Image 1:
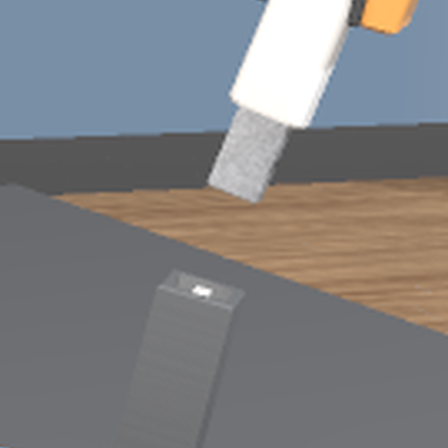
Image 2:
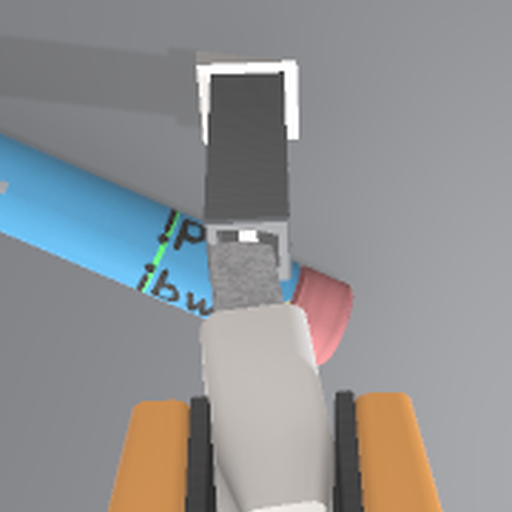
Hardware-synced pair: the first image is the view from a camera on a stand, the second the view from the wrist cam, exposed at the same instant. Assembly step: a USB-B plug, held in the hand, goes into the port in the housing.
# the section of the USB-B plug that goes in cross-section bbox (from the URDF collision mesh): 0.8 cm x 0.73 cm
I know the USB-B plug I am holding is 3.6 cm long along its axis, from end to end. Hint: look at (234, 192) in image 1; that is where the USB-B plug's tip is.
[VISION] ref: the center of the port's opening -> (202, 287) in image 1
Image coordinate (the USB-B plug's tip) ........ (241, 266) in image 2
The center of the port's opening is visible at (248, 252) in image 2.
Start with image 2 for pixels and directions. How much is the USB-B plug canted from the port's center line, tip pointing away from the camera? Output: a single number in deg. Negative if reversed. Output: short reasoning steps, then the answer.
If it were straight, the USB-B plug would be seen about 47° from end-on
It's seen about 42° from end-on
Its rear end leans 47 - 42 = 5° closer to the camera, so its tip points farther from the camera
Answer: 5

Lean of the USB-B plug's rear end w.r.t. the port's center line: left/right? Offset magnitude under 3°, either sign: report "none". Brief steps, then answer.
Tip at (241, 266)
30 mm back along its center line: (276, 478)
If it were straight, that would be at (239, 501)
The difference has a component of 36.5 px right
At about 10.52 px/mm, that's 36.5 / 10.52 = 3.5 mm
Its rear end leans asin(3.5 / 30) = 7° that way, so its tip points left
Answer: Right

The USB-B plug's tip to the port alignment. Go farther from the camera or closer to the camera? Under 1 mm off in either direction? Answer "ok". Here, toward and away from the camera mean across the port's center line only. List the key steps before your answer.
Image 2: tip at (241, 266), port at (248, 252)
Image 1: tip at (234, 192), port at (202, 287)
Let g be the gap along the axis, d the offset away from image 2's camera, and s the offset to the right in image 2
s ≈ -0.9 mm
In image 2 it looks 1.5 mm out along the axis: 0.73 g + 0.68 d = 1.5
In image 1 it looks 14.1 mm out along the axis: 0.97 g - 0.24 d - 0.04 s = 14.1
Solving: g = 11.9 mm, d = -10.6 mm
Answer: Farther

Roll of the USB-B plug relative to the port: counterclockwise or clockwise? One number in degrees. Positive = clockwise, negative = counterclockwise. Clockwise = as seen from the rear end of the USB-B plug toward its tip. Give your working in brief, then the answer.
Across its tip, its midline runs from (210, 269) to (272, 262)
Matched to the port, that would run from (210, 270) to (272, 262)
So it's rolled about 2° clockwise
Answer: 2
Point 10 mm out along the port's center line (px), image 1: (221, 219)
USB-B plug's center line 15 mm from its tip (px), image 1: (276, 94)
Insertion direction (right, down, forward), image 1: [-0.24, 0.93, 0.28]
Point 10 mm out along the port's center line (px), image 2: (248, 313)
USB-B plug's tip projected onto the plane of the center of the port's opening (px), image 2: (242, 194)
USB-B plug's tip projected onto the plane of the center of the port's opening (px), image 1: (213, 271)

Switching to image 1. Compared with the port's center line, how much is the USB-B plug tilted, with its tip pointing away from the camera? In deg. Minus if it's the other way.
-5

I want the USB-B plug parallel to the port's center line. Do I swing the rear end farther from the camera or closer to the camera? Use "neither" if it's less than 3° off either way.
Closer
